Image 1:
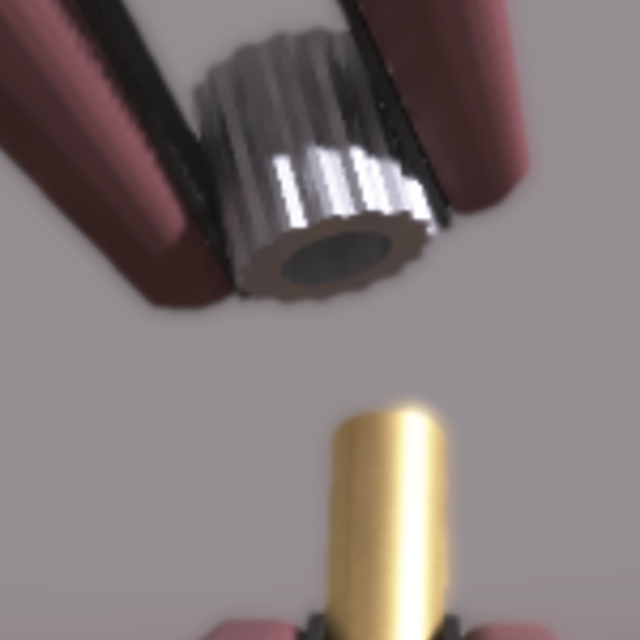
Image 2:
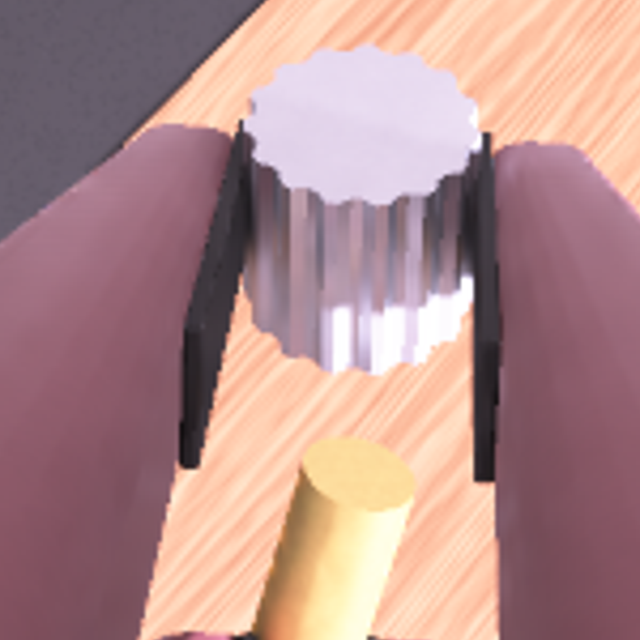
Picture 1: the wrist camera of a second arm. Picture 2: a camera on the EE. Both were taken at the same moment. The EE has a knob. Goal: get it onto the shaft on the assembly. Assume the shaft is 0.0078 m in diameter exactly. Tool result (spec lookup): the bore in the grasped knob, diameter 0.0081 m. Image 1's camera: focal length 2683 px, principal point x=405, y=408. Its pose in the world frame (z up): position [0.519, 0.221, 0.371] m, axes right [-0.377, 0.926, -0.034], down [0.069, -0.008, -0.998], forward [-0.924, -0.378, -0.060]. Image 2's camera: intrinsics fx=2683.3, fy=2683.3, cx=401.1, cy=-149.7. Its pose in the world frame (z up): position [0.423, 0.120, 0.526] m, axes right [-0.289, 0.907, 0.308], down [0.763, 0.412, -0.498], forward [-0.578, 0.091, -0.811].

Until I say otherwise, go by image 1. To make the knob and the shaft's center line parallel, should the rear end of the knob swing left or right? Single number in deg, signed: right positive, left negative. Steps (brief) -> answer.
Leading end at x=336, y=258
10 mm back along its center line: x=302, y=134
If it were straight, that would be at x=340, y=142
The difference has a component of 38.5 px left
At about 13.86 px/mm, that's 38.5 / 13.86 = 2.8 mm
Its rear end leans asin(2.8 / 10) = 16° that way, so its leading end points right
Answer: 16
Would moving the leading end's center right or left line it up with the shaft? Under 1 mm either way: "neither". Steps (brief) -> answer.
Leading end at x=336, y=258, shaft at x=389, y=439
Gap along the axis ≈ 14.5 mm
Pushed straight on, it lands at x=329, y=438
Its miss has a component of 59.4 px left
Scale that way ≈ 14.73 px/mm
Offset = 59.4 / 14.73 = 4.0 mm
Answer: right
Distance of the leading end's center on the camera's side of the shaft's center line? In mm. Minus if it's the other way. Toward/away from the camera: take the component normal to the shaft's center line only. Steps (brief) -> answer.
Image 1: leading end at x=336, y=258, shaft at x=389, y=439
Image 2: leading end at x=357, y=290, shaft at x=359, y=473
Let g be the gap along the axis, d the offset away from image 1's camera, and s the offset to the right in image 1
s ≈ -4.0 mm
In image 1 it looks 12.6 mm out along the axis: 0.87 g - 0.49 d - 0.01 s = 12.6
In image 2 it looks 10.9 mm out along the axis: 0.82 g + 0.52 d + 0.26 s = 10.9
Solving: g = 14.5 mm, d = 0.1 mm
Answer: -0.1
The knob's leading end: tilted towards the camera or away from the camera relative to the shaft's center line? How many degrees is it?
away, 9 degrees
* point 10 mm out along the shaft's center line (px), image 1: x=392, y=313
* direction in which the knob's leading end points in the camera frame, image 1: [0.25, 0.91, -0.34]
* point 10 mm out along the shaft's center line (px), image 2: x=398, y=351
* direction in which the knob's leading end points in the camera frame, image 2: [-0.03, 0.80, 0.59]
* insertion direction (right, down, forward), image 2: [-0.26, 0.89, 0.38]
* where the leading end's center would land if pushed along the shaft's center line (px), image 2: x=302, y=469
